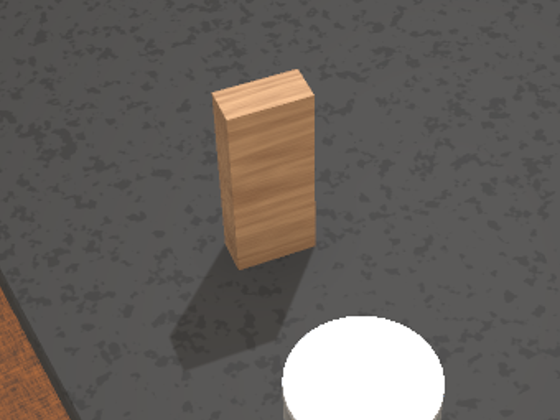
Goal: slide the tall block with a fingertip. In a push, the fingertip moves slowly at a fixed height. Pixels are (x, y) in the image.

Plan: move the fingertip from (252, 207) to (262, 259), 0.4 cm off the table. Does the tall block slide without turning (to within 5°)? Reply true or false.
false
